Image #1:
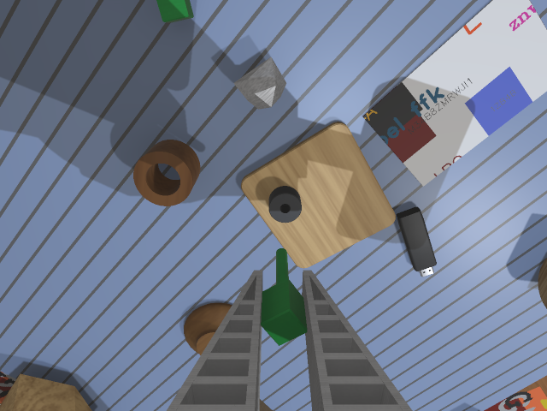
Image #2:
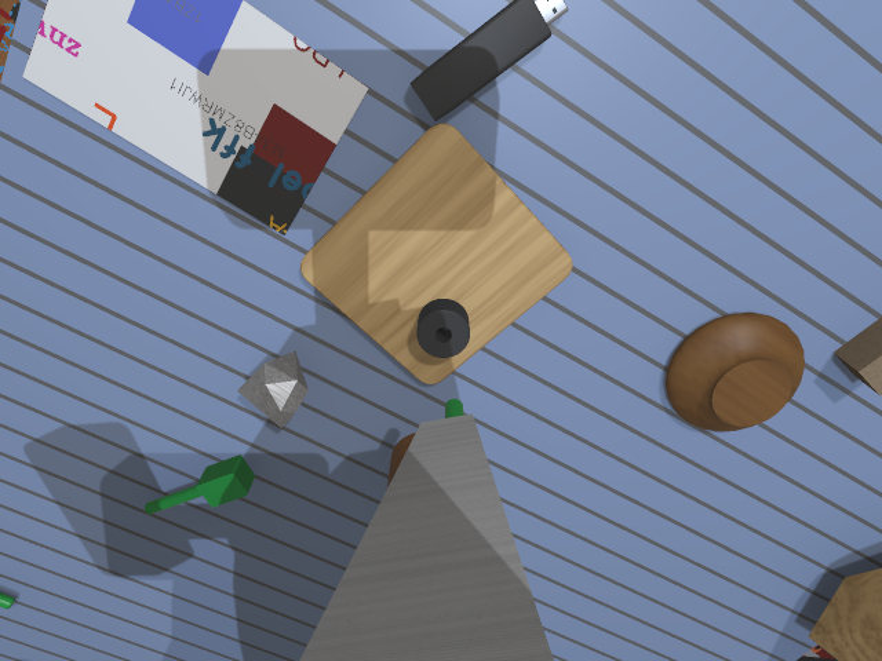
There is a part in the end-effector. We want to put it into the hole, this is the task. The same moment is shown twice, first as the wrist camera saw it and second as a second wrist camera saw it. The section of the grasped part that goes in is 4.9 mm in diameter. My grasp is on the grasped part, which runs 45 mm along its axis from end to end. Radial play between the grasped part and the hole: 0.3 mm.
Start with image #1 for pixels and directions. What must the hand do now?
Shift the part 3 mm to the right and 2 mm nearer to the camera. Then push it straight in.
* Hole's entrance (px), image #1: (285, 208)
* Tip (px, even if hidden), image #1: (281, 252)
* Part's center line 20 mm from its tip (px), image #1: (282, 280)
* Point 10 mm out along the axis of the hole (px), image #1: (285, 217)
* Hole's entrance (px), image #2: (443, 335)
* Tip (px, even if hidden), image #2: (453, 405)
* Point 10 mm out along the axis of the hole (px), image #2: (443, 349)
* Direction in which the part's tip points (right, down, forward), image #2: [0.00, -0.43, 0.90]
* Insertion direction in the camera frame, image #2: [0.00, -0.43, 0.90]
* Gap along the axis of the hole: 39 mm
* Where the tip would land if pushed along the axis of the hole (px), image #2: (451, 341)
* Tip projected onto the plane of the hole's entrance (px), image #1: (280, 212)
